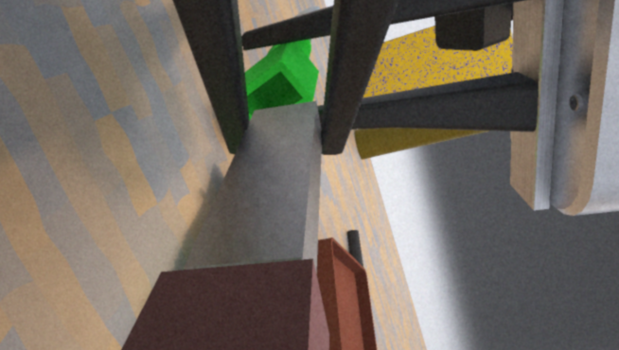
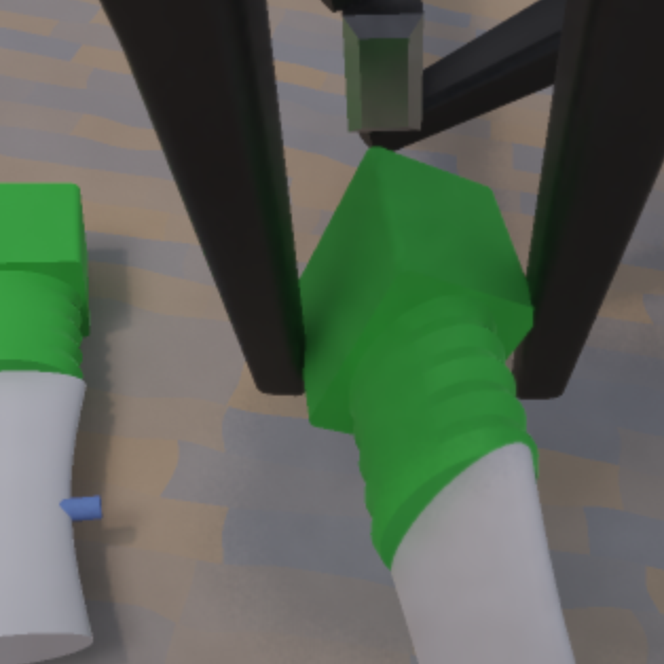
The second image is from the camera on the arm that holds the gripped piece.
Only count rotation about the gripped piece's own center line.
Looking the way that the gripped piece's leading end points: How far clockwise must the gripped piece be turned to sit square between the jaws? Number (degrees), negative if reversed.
-27
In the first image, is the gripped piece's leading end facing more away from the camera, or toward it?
Toward
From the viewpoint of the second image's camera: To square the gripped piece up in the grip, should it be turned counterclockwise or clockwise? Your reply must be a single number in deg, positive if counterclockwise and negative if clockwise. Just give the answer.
27
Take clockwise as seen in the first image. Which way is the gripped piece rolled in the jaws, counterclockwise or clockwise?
Counterclockwise
